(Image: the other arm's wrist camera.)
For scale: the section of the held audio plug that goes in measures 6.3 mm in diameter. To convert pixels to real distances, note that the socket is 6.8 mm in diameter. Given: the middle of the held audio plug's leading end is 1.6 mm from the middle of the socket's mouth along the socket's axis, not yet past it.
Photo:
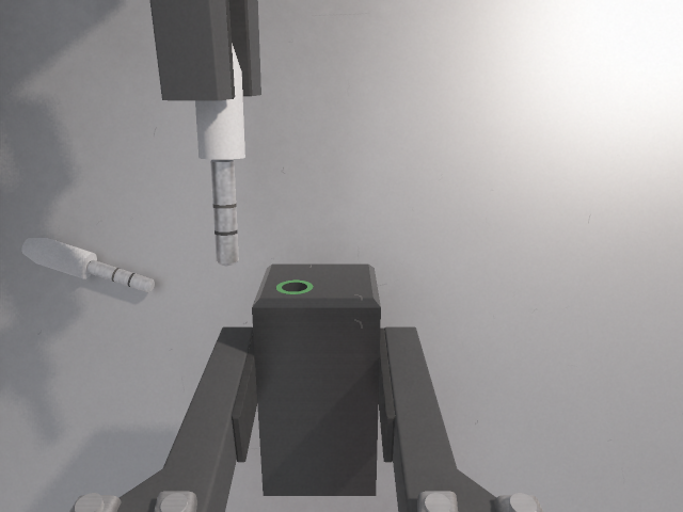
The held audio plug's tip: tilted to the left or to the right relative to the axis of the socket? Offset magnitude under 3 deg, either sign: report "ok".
ok
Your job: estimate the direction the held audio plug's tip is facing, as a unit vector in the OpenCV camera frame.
[-0.01, 0.97, 0.26]
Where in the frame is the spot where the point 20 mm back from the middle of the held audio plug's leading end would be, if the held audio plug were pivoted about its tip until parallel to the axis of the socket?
[222, 195]
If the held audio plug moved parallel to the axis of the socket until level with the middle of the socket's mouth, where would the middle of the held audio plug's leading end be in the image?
[228, 269]
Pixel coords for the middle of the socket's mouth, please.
[294, 287]
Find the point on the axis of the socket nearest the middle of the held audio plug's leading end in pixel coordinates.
[294, 281]
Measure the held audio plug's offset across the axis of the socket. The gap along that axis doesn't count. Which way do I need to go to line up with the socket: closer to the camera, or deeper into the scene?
Closer to the camera.
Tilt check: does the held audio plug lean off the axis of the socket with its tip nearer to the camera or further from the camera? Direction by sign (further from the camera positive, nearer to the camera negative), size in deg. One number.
-3.9
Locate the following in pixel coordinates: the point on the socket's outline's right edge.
[307, 286]
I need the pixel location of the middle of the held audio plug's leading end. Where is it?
[227, 263]
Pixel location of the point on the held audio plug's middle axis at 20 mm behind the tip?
[224, 194]
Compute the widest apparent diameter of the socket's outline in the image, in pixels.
26 px
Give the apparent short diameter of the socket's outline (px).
10 px
